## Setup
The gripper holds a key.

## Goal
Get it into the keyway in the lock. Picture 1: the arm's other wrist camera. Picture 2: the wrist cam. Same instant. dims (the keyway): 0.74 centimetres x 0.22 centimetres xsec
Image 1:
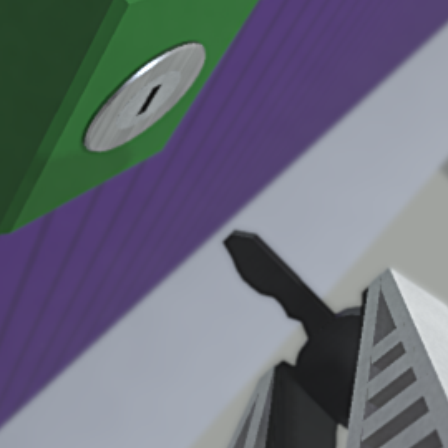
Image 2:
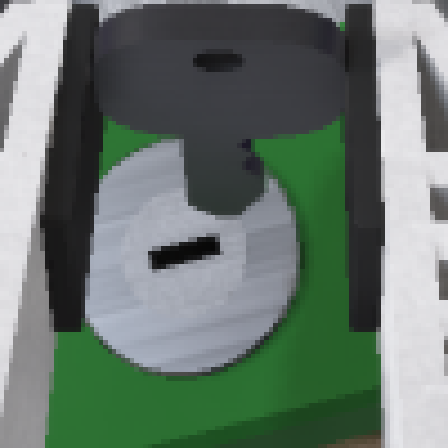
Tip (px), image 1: [227, 235]
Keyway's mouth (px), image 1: [148, 99]
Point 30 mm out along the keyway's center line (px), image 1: [276, 235]
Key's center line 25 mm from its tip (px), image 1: [336, 345]
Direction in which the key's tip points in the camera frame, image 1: [-0.70, -0.72, -0.05]
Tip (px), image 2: [228, 206]
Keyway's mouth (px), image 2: [184, 252]
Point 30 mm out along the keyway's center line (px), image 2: [150, 191]
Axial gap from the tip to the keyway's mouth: 24.3 mm
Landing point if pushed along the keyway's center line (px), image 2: [247, 254]
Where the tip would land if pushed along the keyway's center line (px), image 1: [127, 127]
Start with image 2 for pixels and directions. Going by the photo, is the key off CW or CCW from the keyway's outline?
It's off 13° CW.
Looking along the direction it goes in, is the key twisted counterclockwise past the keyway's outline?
No.
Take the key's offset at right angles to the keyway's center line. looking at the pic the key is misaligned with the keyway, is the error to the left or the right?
to the right
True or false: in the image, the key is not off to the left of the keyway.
True
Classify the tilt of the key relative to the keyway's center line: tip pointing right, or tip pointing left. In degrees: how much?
Left, 3°
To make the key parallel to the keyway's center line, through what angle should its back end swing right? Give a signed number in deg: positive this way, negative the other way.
-3
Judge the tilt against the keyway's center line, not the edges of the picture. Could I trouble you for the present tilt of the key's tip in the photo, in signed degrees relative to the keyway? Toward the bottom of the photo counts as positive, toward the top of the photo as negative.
+7°
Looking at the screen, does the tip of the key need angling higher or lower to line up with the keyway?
Higher
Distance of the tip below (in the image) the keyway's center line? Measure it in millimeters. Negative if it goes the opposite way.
+0.3
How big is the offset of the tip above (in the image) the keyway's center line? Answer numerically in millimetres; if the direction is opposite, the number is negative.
-0.3
